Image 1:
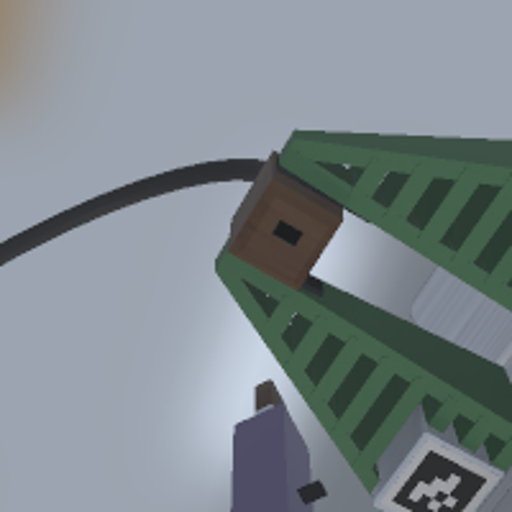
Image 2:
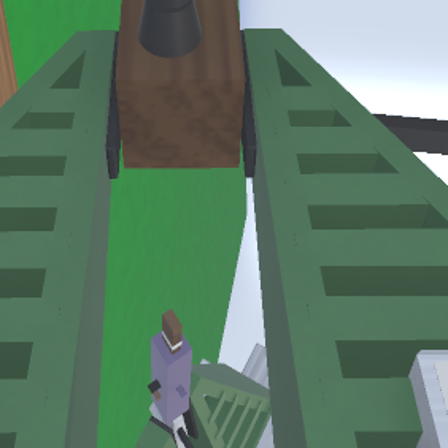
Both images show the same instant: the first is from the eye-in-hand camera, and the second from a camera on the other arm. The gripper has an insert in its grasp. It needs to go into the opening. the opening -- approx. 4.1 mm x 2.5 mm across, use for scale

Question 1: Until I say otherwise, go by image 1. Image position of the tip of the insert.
(270, 395)
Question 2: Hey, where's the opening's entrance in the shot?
(287, 233)
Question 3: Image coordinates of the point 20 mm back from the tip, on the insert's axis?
(272, 485)
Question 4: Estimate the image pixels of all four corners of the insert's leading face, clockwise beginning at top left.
(254, 385), (271, 377), (286, 404), (269, 412)
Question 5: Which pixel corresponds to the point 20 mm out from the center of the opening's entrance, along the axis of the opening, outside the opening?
(287, 279)
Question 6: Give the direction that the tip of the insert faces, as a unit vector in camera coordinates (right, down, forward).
[-0.02, -0.44, 0.90]
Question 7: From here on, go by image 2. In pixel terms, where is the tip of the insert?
(172, 319)
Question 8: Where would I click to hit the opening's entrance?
(172, 130)
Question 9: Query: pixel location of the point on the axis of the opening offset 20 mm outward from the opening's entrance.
(174, 212)
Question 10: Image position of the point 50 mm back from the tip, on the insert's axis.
(169, 422)
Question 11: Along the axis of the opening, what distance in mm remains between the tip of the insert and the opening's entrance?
61.5 mm
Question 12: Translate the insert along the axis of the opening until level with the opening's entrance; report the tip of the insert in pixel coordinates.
(165, 112)
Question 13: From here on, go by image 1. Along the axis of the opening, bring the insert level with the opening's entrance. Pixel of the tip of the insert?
(275, 219)
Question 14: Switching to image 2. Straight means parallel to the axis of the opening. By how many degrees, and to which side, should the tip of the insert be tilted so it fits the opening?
1.6° to the left
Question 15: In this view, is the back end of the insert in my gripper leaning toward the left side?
Yes
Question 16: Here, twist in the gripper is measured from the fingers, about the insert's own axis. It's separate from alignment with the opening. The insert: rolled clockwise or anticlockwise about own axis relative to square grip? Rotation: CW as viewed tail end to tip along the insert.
Anticlockwise
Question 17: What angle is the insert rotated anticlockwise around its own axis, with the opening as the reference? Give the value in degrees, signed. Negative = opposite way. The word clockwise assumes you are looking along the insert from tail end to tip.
-33.0
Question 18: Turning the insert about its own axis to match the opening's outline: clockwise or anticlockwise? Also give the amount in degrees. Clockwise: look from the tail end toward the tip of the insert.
Anticlockwise, 33.0°
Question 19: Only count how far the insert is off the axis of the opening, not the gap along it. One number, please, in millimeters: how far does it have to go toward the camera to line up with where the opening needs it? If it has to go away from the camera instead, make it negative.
+2.9 mm
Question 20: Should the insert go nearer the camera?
Yes
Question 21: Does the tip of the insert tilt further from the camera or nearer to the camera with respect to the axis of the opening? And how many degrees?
Further, 0.7°
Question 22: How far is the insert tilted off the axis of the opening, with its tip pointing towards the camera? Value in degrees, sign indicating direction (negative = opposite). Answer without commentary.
-0.7
